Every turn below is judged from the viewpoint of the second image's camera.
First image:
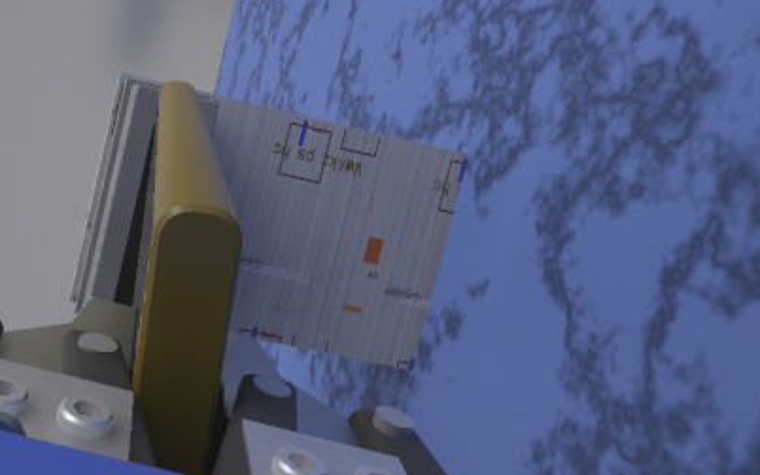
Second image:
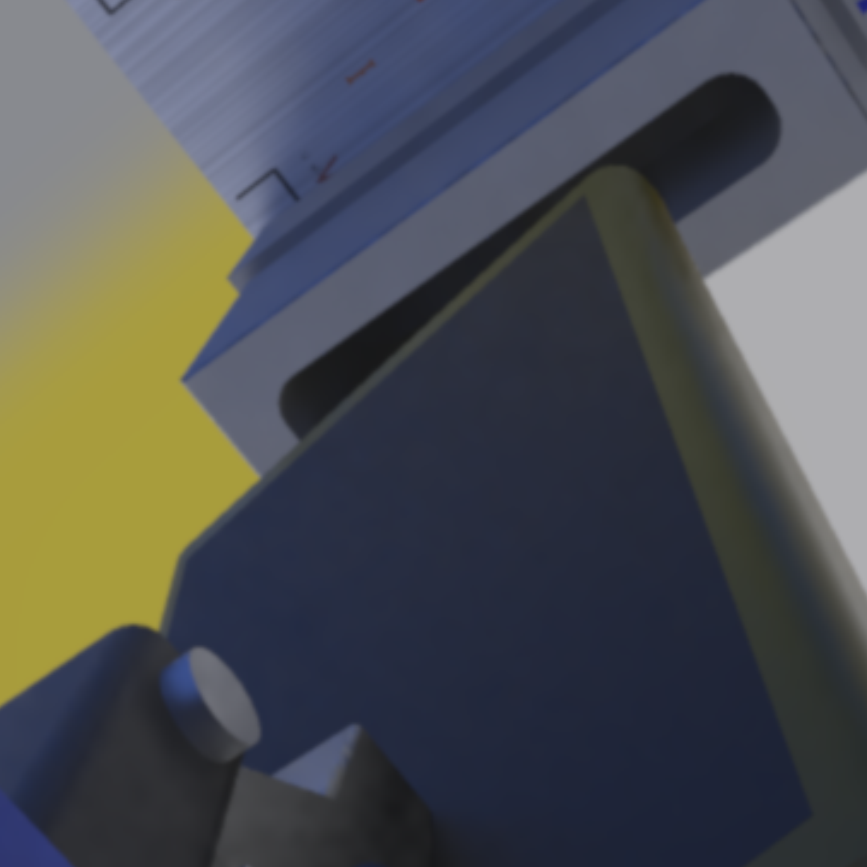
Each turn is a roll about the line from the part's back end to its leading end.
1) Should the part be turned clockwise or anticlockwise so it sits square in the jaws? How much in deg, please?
clockwise, 7.8°
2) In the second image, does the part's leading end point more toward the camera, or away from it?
away
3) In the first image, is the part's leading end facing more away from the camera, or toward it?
away
